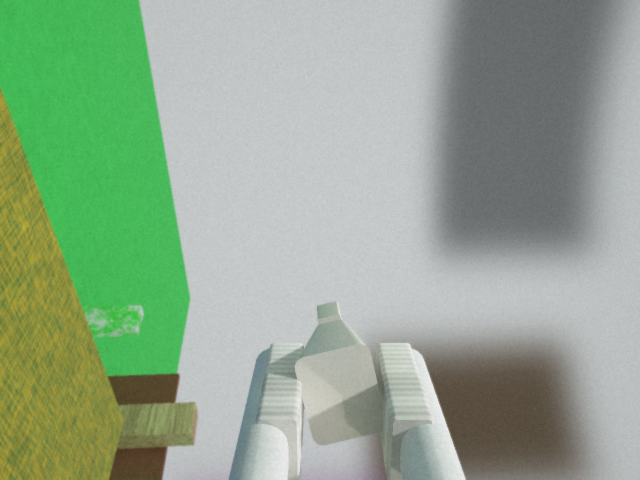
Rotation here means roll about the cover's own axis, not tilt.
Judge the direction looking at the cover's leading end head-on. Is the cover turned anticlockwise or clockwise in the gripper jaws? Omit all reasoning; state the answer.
Clockwise
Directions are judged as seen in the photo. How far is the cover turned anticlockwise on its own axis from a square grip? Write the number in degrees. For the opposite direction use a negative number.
14
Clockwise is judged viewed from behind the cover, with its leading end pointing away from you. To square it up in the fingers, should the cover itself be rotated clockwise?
Yes
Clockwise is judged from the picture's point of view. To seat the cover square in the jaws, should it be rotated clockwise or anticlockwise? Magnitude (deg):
Clockwise, 14°
